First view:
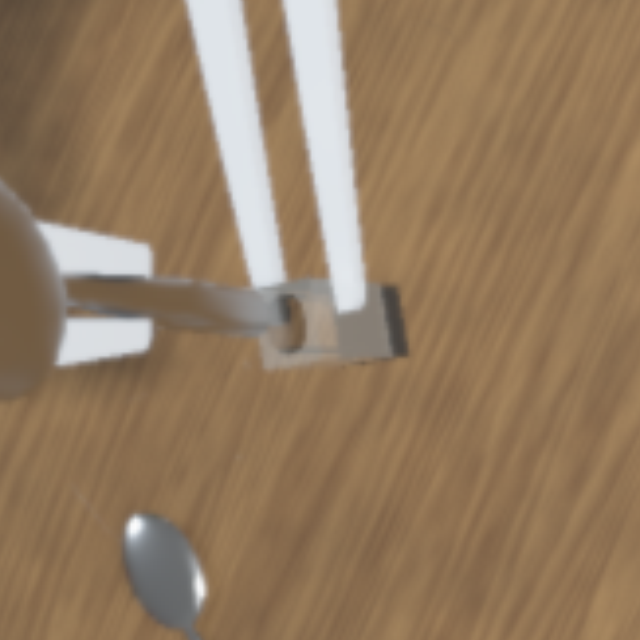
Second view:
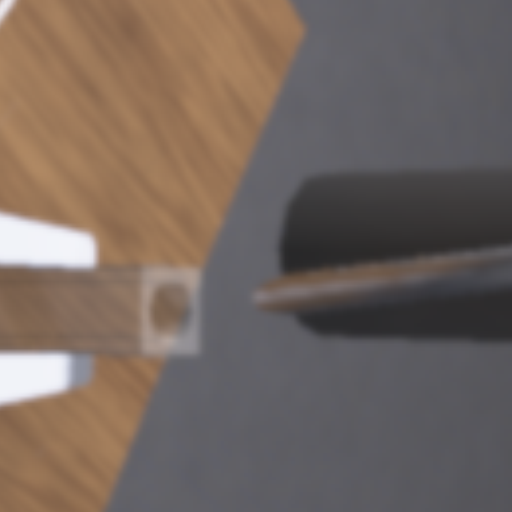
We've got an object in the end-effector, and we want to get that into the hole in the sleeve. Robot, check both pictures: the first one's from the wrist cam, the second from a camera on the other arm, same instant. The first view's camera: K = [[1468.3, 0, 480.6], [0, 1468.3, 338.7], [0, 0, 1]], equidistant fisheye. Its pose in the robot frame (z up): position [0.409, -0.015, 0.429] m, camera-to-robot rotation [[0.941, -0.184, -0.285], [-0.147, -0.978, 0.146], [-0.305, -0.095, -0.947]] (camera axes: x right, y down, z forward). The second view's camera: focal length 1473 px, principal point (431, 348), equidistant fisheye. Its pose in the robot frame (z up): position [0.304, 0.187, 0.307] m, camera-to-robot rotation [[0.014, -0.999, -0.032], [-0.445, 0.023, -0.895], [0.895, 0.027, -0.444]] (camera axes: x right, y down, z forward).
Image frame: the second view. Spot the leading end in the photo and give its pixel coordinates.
(262, 298)
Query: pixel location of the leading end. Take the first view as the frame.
(260, 314)
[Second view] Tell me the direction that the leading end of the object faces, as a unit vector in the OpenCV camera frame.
[-0.93, 0.09, 0.36]
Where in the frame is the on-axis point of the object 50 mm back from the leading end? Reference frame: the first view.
(144, 299)
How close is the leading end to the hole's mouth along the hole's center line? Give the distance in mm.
14.1 mm
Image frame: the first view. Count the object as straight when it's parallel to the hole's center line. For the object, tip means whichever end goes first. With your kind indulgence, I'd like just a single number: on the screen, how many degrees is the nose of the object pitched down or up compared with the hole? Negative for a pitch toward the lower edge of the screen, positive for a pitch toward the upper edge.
-2°
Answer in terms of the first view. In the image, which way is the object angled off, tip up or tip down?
Tip down
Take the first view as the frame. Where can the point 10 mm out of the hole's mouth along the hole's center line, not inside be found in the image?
(262, 324)
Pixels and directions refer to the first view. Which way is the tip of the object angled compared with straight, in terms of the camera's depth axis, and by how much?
Away from the camera, 6°
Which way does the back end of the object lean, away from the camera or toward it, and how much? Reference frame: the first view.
Toward the camera, 6 degrees.
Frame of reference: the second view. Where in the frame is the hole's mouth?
(171, 311)
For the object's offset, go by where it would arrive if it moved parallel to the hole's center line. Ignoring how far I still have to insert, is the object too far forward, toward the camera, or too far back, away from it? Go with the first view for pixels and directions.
It's too far forward.
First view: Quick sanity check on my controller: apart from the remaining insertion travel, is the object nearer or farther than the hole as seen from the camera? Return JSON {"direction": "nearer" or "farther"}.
{"direction": "nearer"}
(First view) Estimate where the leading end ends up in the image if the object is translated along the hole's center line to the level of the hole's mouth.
(294, 315)
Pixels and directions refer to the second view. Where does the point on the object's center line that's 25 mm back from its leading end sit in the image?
(447, 275)
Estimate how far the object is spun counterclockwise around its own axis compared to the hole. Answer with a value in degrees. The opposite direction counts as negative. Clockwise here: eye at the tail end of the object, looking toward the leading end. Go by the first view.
4
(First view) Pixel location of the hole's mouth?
(286, 324)
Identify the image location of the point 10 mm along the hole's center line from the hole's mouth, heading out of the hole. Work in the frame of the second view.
(238, 311)
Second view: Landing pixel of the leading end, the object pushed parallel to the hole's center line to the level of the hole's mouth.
(166, 297)
